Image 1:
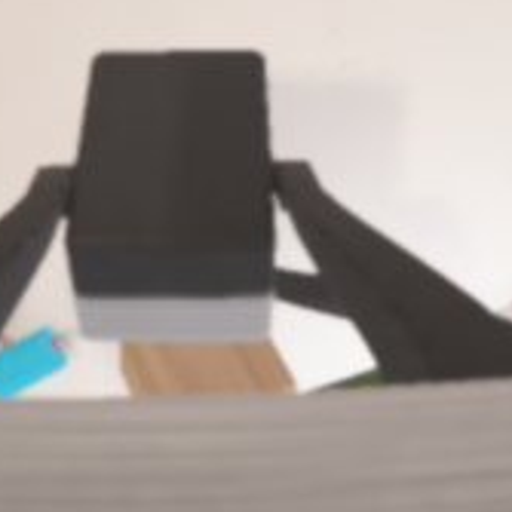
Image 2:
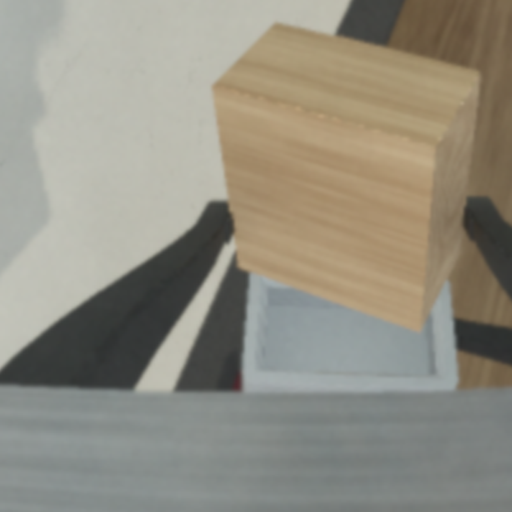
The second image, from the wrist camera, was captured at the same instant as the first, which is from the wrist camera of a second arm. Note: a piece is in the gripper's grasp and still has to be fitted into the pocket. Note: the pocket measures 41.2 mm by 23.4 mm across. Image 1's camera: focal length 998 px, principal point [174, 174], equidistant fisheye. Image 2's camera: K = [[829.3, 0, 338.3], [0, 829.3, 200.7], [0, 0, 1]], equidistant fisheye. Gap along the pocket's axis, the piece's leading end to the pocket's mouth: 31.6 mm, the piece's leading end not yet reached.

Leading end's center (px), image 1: [206, 324]
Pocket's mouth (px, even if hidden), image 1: [179, 232]
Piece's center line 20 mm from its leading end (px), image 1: [200, 370]
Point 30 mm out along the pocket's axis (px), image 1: [184, 332]
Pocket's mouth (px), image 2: [351, 326]
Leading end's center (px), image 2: [349, 261]
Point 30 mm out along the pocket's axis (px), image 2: [364, 250]
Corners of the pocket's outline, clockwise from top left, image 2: [268, 282], [431, 290], [438, 370], [263, 363]
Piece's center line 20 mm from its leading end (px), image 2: [348, 191]
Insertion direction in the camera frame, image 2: [-0.08, 0.66, 0.75]
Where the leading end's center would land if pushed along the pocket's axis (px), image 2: [337, 341]
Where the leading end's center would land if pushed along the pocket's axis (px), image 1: [203, 219]
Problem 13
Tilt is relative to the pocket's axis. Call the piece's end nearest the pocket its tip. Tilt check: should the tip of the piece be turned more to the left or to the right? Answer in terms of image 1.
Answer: left
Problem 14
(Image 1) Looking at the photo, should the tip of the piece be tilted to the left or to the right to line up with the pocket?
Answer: To the left.
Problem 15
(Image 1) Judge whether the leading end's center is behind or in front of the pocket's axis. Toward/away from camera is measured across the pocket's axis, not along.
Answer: Behind
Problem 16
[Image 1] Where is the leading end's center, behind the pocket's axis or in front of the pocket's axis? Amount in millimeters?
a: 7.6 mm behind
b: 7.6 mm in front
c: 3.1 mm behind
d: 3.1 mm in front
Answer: c
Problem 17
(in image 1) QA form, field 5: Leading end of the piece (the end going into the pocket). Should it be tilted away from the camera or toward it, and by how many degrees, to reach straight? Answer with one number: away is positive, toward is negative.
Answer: 6.2°
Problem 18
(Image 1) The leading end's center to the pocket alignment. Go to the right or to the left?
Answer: Left
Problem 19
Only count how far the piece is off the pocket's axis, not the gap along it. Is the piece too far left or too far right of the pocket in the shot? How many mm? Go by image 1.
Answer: Right, 4.7 mm
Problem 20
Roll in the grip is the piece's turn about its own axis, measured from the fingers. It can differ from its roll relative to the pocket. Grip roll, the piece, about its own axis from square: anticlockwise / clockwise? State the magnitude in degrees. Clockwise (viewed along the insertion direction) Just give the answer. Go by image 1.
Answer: Clockwise, 25.6 deg
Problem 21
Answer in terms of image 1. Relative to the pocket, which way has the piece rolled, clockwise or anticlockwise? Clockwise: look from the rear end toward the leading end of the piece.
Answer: Clockwise
